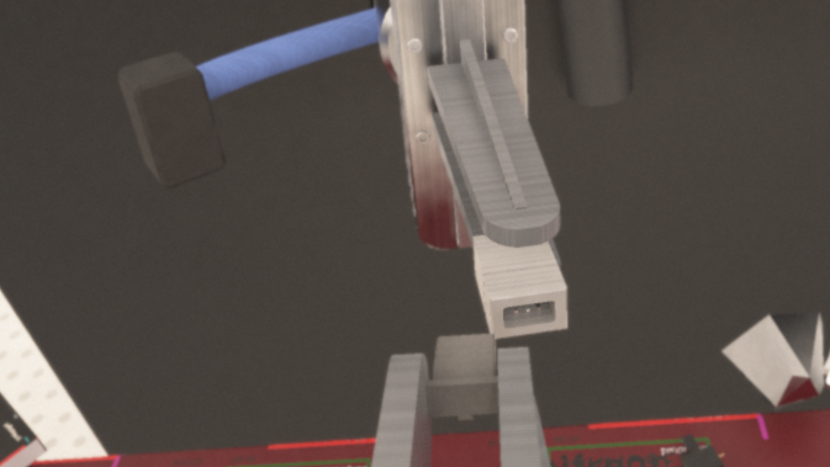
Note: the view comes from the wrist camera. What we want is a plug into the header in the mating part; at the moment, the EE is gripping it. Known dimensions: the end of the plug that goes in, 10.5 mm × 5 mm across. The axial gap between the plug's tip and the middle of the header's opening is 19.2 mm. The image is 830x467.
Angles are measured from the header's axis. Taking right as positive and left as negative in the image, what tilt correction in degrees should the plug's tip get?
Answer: -6°
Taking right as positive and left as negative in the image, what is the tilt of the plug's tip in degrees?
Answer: 6°
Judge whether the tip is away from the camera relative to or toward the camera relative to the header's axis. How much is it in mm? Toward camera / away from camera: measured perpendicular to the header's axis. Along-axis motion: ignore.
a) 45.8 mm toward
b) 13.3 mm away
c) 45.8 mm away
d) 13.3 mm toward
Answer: d
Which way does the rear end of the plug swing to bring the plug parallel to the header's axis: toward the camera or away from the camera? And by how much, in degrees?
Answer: away, 16°
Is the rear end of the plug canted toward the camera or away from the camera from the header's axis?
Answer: toward
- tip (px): (466, 347)
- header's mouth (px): (529, 314)
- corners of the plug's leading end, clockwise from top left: (437, 336), (494, 332), (496, 357), (439, 361)
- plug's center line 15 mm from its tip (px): (464, 389)
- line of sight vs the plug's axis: 27°
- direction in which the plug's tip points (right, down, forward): [0.01, -0.20, 0.98]
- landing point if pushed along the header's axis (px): (453, 283)
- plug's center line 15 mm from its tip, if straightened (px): (479, 407)
